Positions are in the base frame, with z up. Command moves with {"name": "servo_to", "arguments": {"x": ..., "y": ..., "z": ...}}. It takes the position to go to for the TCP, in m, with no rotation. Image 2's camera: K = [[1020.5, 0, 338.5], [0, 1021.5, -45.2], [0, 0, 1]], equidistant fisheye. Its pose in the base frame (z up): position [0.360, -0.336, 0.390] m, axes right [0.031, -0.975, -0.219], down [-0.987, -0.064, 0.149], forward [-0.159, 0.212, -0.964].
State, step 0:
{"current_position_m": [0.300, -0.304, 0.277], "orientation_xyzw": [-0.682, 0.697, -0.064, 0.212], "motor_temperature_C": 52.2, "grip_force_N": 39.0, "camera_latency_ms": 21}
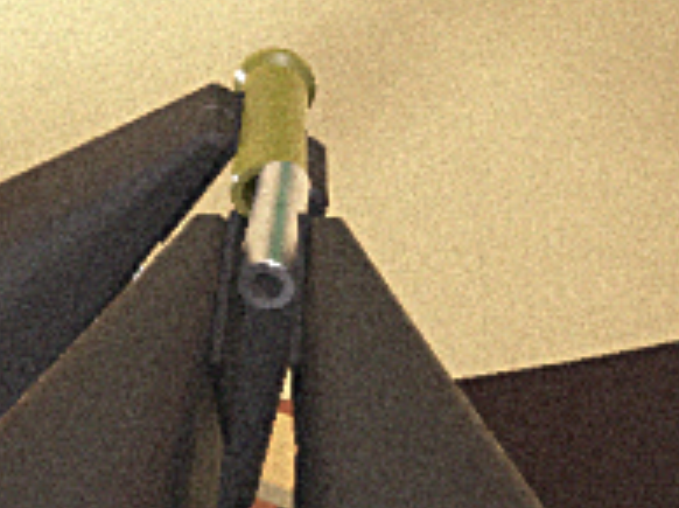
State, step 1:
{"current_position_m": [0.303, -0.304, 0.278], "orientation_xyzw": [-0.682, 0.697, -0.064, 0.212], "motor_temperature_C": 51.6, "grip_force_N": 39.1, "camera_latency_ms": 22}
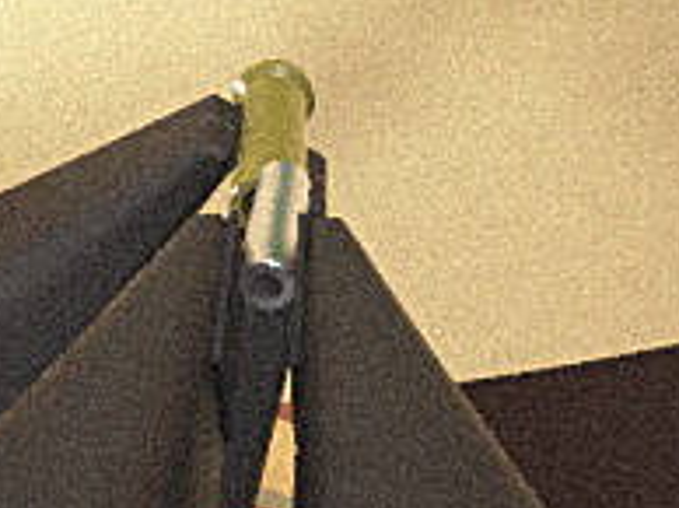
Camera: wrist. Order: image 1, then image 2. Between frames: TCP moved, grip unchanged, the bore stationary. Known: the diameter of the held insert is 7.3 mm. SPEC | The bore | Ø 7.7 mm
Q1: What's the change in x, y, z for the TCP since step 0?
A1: [0.003, 0.000, 0.001]
